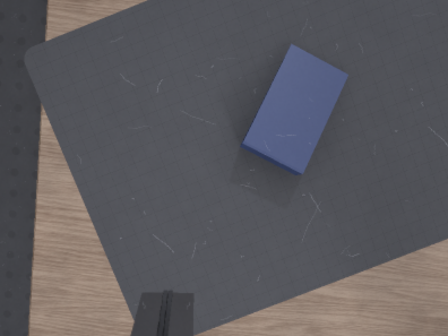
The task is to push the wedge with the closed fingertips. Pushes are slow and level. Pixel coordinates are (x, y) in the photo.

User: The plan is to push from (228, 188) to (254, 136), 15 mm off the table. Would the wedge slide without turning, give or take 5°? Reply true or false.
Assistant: false
